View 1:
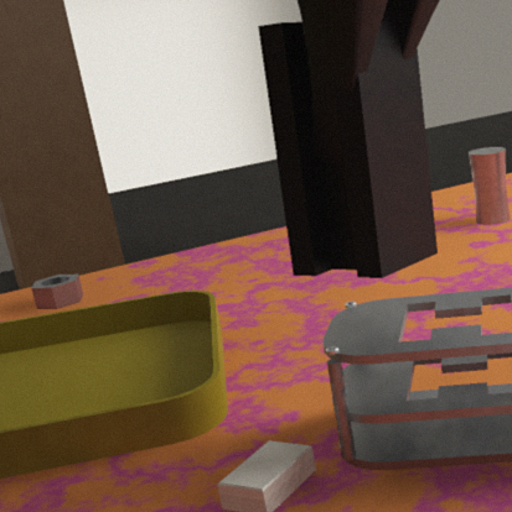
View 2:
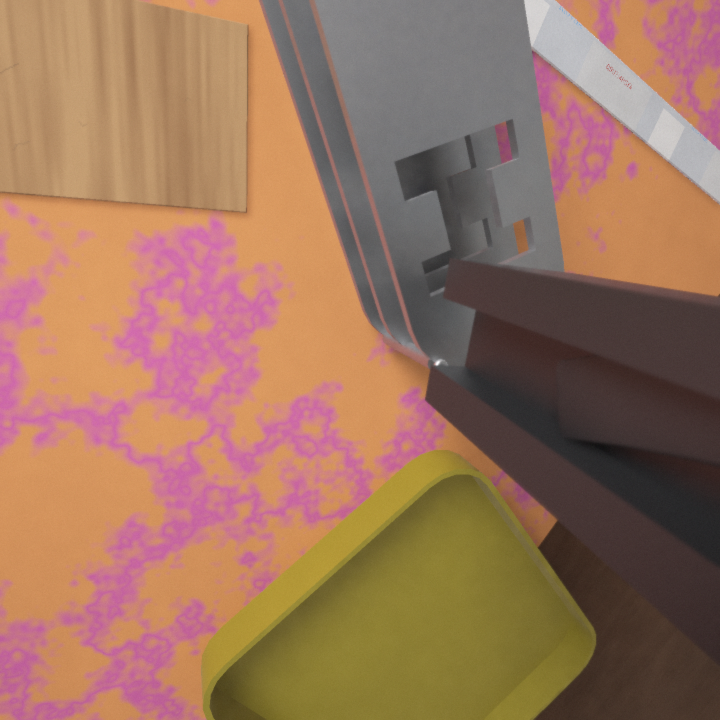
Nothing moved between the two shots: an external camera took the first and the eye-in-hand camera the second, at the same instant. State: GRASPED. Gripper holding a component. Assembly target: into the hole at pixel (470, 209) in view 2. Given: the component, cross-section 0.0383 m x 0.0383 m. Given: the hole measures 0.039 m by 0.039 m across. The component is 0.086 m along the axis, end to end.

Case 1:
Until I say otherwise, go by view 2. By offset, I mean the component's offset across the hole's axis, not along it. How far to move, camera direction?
4.3 mm toward the camera.
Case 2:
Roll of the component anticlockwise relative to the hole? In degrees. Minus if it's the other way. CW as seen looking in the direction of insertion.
-27
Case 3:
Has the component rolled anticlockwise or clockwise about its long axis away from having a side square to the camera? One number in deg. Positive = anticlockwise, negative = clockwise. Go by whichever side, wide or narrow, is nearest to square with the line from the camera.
16
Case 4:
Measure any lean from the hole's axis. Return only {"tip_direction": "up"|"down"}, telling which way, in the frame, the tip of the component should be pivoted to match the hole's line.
{"tip_direction": "down"}
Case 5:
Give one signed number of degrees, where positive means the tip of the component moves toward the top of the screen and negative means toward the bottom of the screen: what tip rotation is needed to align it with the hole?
-2
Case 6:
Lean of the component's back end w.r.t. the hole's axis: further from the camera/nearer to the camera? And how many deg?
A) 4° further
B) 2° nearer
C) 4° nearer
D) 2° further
C
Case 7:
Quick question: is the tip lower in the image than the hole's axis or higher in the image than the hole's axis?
lower
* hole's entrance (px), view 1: x=457, y=317
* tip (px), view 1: x=366, y=264
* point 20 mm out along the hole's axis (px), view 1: x=451, y=263
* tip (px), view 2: x=499, y=336
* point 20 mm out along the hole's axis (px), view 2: x=515, y=207
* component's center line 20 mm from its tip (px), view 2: x=546, y=356
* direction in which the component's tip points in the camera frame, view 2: [-0.27, -0.29, 0.92]
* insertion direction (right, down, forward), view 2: [-0.34, -0.26, 0.90]
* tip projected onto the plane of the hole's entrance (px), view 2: x=461, y=323
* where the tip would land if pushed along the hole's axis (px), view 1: x=373, y=313
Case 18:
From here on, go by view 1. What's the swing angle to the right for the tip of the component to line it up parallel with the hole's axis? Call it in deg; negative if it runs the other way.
1
